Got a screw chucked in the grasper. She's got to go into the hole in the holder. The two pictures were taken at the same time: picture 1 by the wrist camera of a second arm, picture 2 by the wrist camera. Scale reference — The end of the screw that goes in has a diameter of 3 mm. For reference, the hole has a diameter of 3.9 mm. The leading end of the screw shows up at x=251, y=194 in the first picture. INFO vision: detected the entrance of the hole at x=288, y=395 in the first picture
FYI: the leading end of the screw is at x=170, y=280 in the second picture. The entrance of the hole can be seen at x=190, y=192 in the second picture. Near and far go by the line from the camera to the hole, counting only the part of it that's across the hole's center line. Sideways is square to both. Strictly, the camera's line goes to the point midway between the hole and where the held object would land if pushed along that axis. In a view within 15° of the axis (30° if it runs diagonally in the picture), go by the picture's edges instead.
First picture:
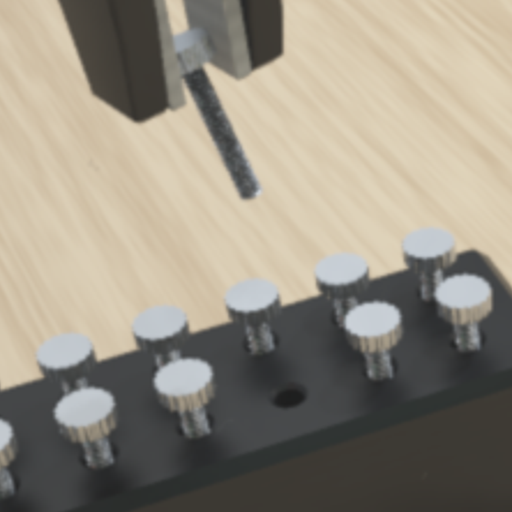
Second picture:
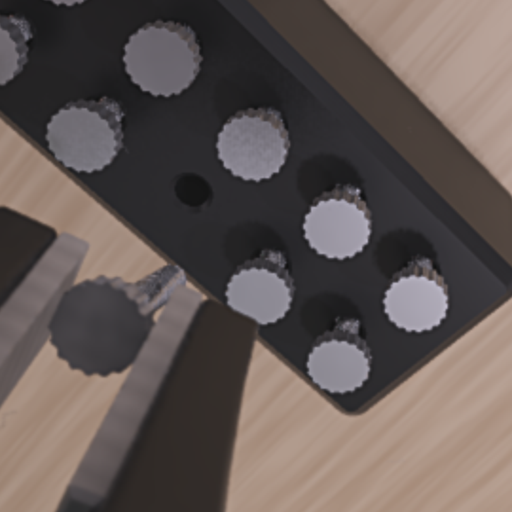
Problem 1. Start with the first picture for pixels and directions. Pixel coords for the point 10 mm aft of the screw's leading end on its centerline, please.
x=216, y=120
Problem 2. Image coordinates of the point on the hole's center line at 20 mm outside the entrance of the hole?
x=263, y=267
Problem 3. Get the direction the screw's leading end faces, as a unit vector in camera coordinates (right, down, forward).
[0.34, 0.77, 0.53]
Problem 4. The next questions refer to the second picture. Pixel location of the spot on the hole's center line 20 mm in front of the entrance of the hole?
x=141, y=272
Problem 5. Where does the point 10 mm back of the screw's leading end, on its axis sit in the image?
x=138, y=302
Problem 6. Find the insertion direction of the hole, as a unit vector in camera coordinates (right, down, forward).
[-0.01, -0.45, 0.89]
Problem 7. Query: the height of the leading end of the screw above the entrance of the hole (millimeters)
26.7
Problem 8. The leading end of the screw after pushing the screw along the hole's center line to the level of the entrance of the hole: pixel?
x=231, y=170
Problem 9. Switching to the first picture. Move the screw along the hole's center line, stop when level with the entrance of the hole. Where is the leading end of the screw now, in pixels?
x=285, y=368
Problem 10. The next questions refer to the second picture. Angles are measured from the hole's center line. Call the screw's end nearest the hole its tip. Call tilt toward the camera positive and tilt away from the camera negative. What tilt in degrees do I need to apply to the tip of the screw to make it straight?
+15°
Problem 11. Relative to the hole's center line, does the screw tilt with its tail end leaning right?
No
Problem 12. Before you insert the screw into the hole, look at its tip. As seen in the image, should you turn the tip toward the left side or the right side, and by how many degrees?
The left side, 8 degrees
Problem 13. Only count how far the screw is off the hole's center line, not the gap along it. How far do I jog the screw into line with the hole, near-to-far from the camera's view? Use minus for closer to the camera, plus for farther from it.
+5.0 mm
